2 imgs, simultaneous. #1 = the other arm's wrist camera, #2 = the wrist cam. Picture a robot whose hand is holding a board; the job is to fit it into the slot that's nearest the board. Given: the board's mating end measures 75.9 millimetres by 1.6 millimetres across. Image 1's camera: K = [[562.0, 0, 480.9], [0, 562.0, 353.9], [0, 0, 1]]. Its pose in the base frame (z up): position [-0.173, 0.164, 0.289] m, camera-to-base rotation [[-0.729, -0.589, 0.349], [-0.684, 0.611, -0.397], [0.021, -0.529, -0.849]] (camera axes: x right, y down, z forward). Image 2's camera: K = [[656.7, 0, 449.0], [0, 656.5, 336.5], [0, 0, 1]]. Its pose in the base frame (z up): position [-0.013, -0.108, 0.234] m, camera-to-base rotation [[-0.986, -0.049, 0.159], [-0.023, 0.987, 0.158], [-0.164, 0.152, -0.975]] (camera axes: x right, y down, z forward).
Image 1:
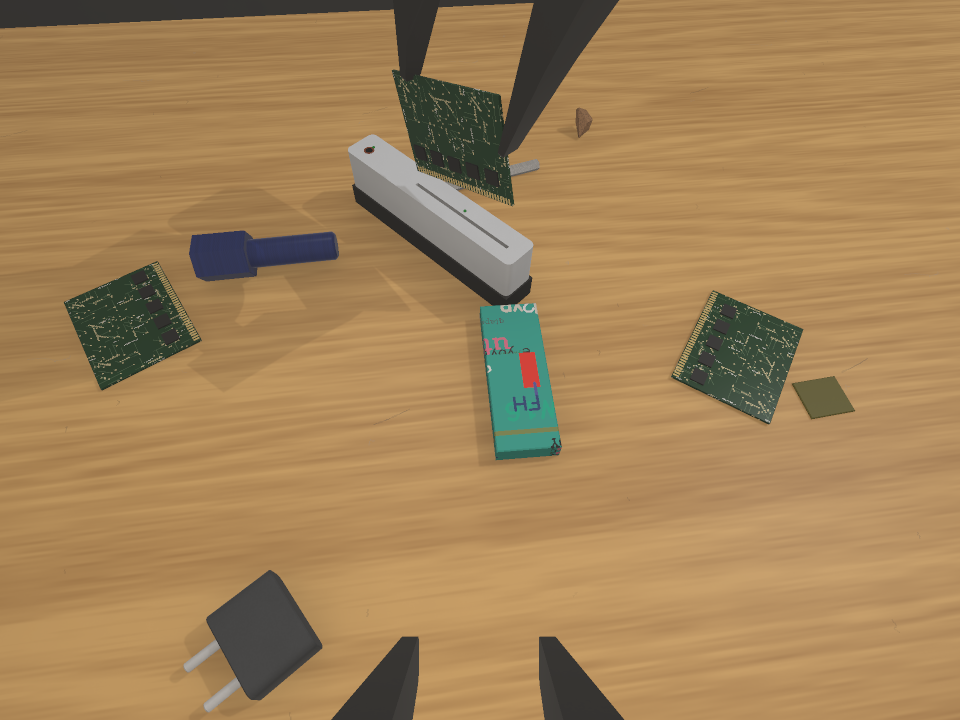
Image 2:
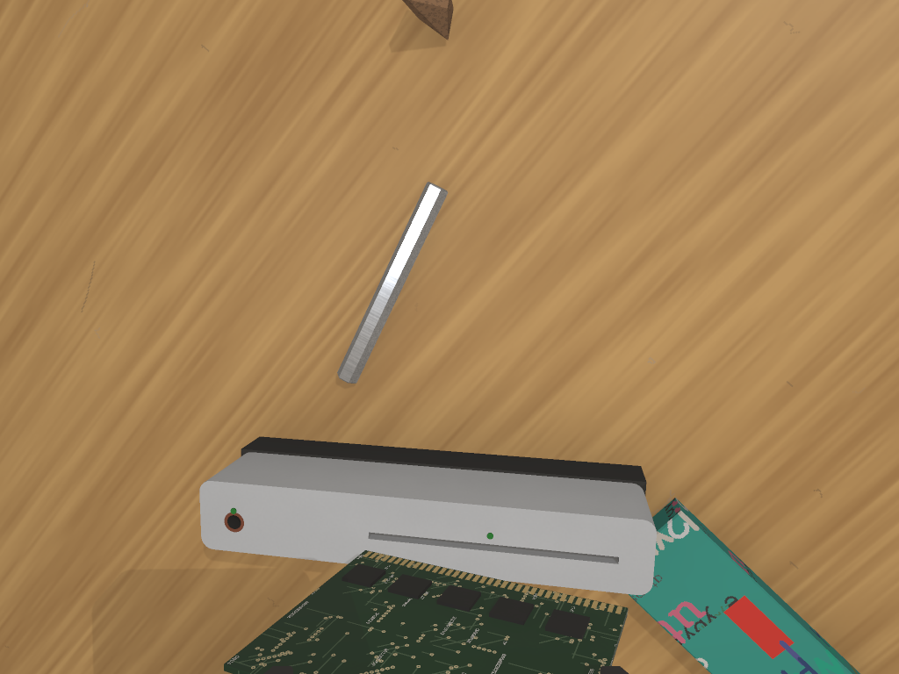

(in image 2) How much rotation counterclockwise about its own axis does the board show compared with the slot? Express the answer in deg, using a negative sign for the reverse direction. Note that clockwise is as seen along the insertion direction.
1.3
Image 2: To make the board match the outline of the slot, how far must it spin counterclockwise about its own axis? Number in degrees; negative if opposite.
-1.3
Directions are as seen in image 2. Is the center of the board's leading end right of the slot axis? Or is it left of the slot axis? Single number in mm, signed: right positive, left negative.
0.8
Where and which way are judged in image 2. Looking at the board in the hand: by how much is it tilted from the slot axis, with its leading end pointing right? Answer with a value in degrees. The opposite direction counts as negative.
14.2
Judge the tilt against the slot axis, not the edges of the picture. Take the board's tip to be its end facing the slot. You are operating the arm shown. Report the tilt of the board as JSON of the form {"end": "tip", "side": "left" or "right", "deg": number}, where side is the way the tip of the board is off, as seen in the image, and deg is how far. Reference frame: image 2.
{"end": "tip", "side": "right", "deg": 14.2}
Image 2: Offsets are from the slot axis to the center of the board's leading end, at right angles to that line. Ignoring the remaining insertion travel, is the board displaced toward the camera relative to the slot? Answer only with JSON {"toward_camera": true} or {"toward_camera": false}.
{"toward_camera": true}
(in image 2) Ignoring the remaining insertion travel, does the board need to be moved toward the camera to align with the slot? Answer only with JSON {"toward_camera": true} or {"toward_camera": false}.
{"toward_camera": false}
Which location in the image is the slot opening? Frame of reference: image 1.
(460, 214)
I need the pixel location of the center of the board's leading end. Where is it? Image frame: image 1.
(463, 187)
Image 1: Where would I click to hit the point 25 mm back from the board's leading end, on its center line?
(454, 146)
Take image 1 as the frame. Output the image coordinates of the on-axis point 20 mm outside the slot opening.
(460, 188)
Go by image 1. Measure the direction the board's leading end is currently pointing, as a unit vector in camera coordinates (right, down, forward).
[0.15, 0.67, 0.73]
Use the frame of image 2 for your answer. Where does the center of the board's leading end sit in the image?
(485, 578)
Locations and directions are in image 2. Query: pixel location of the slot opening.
(489, 547)
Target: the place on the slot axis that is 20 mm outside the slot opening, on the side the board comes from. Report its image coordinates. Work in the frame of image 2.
(482, 581)
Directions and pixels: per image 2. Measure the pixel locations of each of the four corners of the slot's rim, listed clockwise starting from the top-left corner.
(371, 532), (615, 556), (614, 563), (371, 539)
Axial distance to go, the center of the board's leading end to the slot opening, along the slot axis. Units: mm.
20.8 mm
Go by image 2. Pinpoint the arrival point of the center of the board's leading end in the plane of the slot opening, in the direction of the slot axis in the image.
(493, 543)
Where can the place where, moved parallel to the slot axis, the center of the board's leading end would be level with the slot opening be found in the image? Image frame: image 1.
(463, 214)
